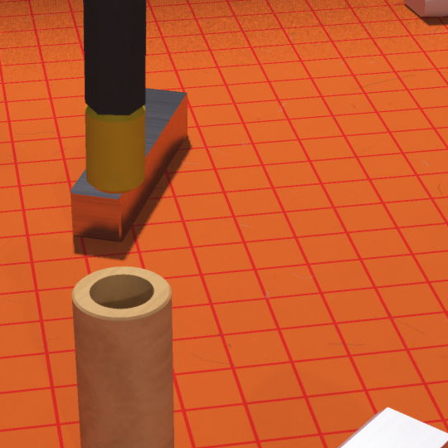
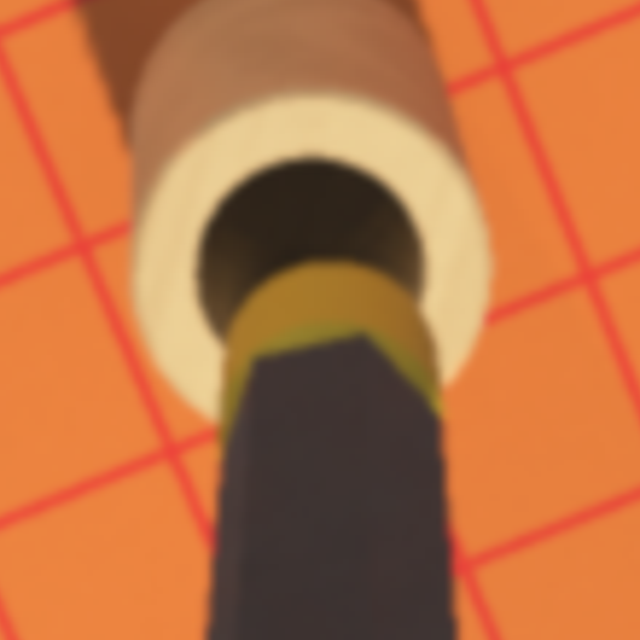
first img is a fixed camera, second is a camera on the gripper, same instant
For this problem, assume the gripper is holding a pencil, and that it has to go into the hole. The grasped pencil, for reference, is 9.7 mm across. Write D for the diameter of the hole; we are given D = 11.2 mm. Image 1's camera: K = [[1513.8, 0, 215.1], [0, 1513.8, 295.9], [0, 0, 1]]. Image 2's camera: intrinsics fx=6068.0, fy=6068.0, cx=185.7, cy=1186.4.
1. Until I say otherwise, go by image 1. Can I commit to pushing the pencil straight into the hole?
Yes. It's lined up and straight, so slide it straight in.
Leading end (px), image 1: (115, 182)
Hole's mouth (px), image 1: (121, 291)
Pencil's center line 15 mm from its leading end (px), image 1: (115, 99)
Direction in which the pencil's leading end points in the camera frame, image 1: [-0.03, 0.84, 0.54]
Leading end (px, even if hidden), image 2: (331, 367)
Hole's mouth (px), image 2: (310, 272)
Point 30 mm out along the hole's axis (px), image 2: (328, 409)
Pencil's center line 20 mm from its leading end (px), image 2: (330, 470)
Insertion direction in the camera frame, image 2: [-0.01, -0.34, 0.94]
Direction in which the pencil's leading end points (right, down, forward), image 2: [0.02, -0.34, 0.94]
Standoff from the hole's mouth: 21.2 mm
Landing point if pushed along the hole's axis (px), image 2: (318, 273)
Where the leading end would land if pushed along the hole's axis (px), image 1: (119, 290)
